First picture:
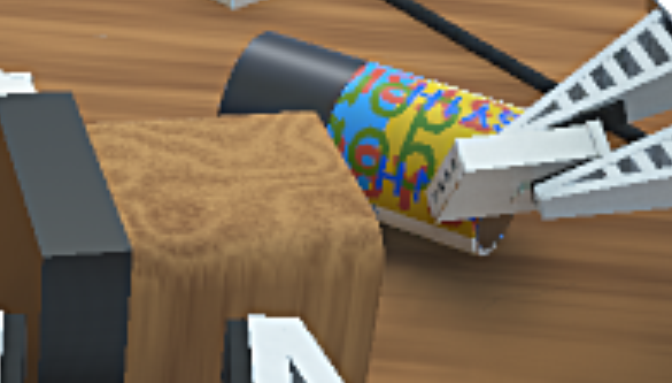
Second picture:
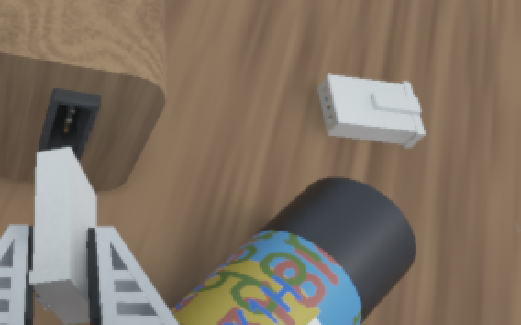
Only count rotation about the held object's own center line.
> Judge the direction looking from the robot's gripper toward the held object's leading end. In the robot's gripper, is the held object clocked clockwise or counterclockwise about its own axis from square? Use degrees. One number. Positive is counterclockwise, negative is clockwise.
20

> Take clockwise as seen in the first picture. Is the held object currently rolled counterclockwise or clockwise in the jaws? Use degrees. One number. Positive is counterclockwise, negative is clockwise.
-20

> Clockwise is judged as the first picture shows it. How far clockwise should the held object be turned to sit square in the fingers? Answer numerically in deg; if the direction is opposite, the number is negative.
-20
